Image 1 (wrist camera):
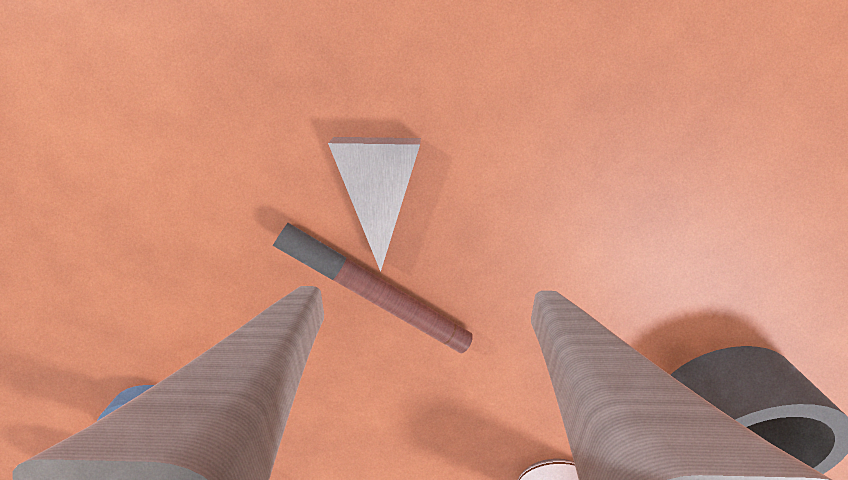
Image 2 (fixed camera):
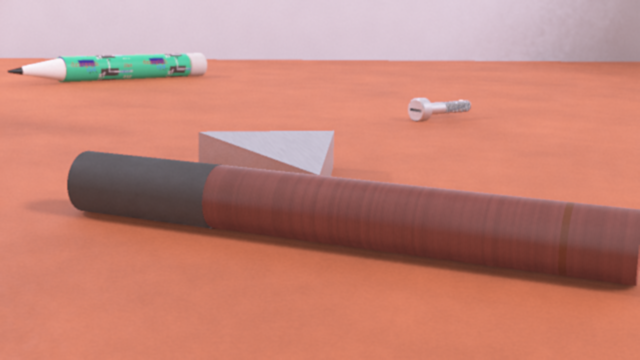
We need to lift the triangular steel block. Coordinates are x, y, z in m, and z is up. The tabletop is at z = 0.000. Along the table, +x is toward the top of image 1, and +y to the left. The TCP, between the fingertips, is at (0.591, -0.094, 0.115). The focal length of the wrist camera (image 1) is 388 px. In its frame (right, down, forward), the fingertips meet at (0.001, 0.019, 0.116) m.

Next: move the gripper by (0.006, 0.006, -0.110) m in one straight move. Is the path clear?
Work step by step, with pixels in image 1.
Path of the gripper's tip: (427, 305) to (417, 168)
Height above the table: 0.115 m to 0.006 m
After 0.104 m, a finger hits the triangular steel block at (351, 180).
Answer: No.
